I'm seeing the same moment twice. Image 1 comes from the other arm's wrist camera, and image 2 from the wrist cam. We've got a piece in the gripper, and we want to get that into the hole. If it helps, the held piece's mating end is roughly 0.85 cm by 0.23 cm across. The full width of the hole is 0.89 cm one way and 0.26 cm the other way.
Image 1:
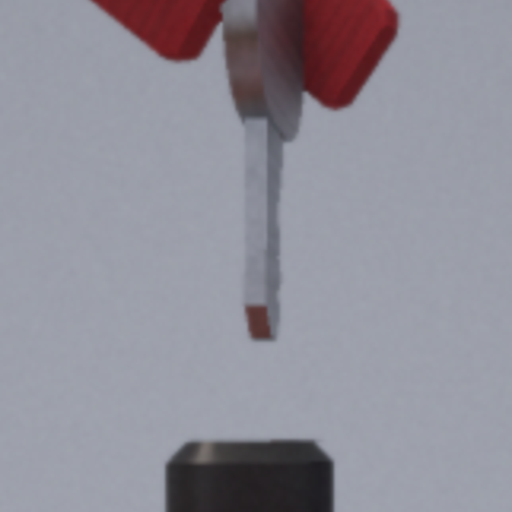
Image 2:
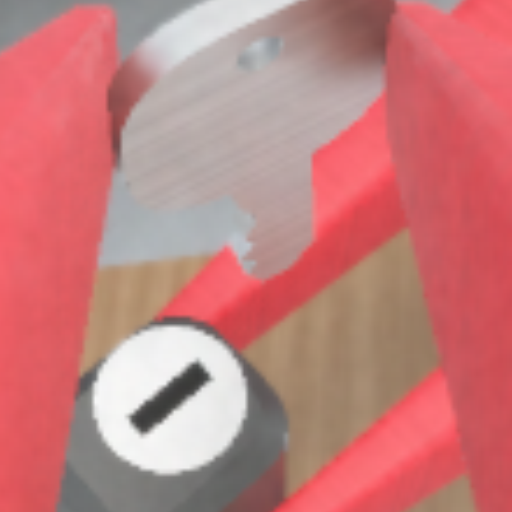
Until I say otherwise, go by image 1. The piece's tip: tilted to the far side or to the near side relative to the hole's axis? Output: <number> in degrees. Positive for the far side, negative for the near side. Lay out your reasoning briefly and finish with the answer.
Tip at (263, 340)
30 mm back along its center line: (266, 42)
If it were straight, that would be at (261, 39)
The difference has a component of 3.2 px to the far side
At about 3.19 px/mm, that's 3.2 / 3.19 = 1.0 mm
Its rear end leans asin(1.0 / 30) = 2° that way, so its tip points to the near side
Answer: -2

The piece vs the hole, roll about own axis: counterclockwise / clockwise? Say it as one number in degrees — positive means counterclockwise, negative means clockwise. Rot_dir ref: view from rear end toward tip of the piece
-13

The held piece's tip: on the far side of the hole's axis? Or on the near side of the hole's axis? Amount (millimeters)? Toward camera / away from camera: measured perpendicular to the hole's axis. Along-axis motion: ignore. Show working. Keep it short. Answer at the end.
Image 1: tip at (263, 340), hole at (260, 441)
Image 2: tip at (269, 265), hole at (170, 397)
Let g be the gap along the axis, d the offset away from image 1's camera, and s the offset to the right in image 1
s ≈ 0.4 mm
In image 1 it looks 10.4 mm out along the axis: 1.0 g - 0.01 d = 10.4
In image 2 it looks 10.7 mm across the axis (right is positive): -0.84 d - 0.54 s = 10.7
Solving: g = 10.3 mm, d = -13.0 mm
Answer: near side, 13.0 mm

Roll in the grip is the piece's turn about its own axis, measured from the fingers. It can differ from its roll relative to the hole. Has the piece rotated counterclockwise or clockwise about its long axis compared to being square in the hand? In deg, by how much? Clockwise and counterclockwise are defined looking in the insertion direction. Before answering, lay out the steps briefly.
Across its tip, its midline runs from (253, 340) to (274, 339)
Square in the fingers, that would run from (255, 340) to (272, 339)
So it's rolled about 28° counterclockwise
Answer: counterclockwise, 28°
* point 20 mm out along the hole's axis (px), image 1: (258, 263)
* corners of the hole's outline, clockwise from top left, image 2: (125, 418), (196, 358), (214, 377), (143, 438)
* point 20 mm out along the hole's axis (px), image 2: (159, 311)
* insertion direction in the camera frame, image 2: [0.02, 0.55, 0.84]
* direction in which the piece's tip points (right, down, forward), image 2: [0.05, 0.54, 0.84]
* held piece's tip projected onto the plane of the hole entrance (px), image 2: (270, 310)
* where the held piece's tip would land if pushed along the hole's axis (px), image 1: (264, 440)

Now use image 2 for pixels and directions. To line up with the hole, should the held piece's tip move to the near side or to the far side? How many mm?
near side, 8.2 mm

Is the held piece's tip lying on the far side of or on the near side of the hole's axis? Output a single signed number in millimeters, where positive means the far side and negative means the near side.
8.2

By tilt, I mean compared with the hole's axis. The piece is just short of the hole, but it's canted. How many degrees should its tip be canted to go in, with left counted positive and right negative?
+2°

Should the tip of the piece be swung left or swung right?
It should be swung left.
